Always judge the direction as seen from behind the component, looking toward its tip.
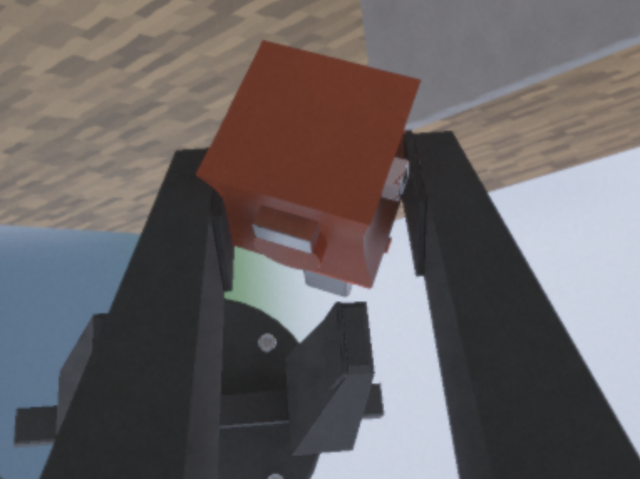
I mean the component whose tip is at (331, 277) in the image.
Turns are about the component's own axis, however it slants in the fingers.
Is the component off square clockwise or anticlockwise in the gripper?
Clockwise
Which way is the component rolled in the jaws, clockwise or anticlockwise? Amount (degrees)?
Clockwise, 23°
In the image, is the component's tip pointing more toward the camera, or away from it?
Away
